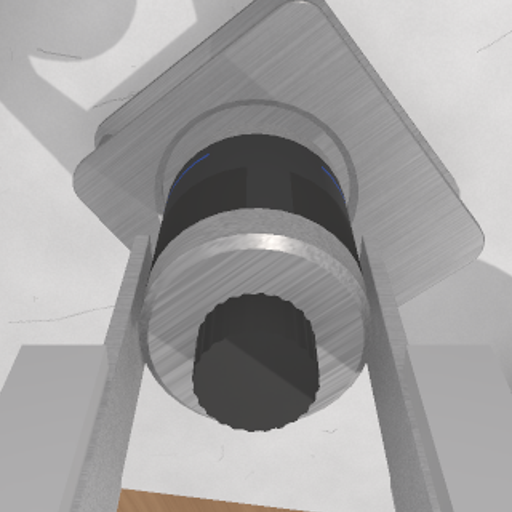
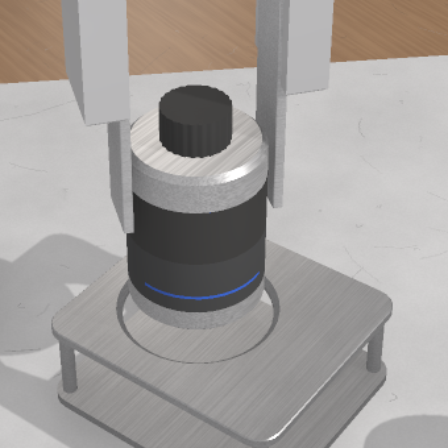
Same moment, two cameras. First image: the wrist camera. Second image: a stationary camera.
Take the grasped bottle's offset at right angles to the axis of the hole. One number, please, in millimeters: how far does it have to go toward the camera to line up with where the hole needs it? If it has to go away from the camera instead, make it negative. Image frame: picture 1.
-1.6 mm
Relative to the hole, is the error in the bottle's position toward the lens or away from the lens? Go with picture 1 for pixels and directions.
Toward the lens
